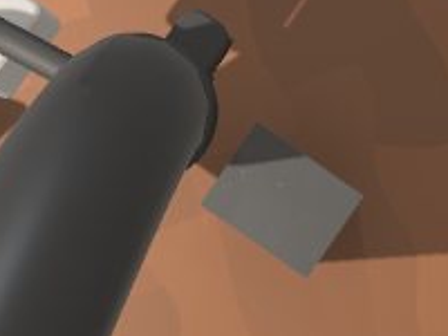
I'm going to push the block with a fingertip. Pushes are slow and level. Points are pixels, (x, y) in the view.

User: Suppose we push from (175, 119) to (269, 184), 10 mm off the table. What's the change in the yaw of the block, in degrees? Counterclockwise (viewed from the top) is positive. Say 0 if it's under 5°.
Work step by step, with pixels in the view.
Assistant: In the view, it goes mostly right.
The center of mass is at (281, 196).
The push's line passes through the center of mass.
Pushing right, through the center of mass, slides it with almost no turn.
Answer: 0
